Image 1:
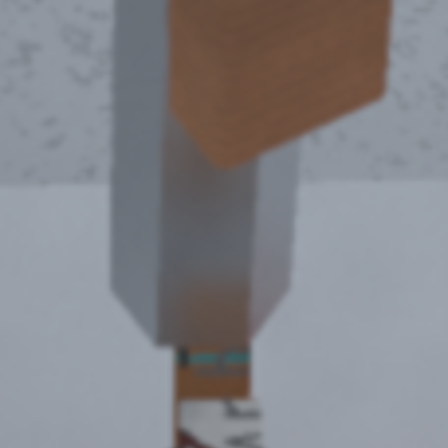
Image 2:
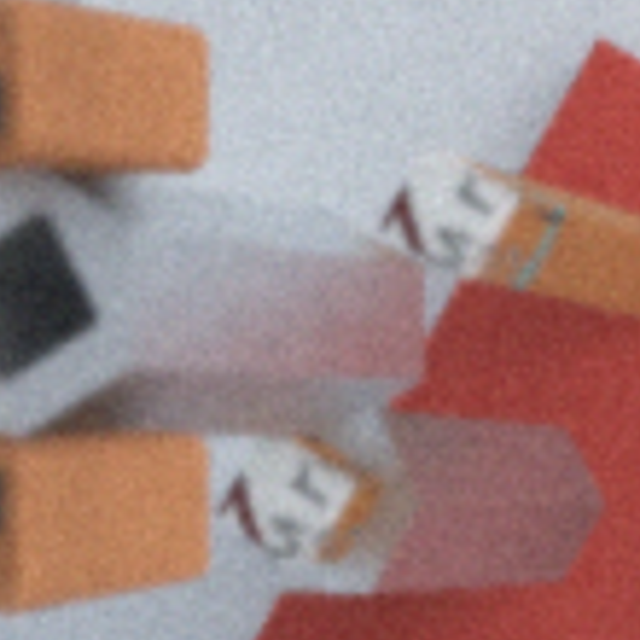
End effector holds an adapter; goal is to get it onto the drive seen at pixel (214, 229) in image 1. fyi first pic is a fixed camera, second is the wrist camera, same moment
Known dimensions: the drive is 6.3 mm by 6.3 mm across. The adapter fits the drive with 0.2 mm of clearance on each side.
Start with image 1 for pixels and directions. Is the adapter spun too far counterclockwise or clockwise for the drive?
Clockwise
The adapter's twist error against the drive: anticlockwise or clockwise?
The twist error is clockwise.
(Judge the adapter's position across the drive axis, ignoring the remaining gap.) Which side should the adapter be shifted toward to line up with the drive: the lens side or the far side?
the far side
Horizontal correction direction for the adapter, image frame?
right
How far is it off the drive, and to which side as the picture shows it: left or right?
1.1 mm to the left
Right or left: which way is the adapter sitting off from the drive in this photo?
left
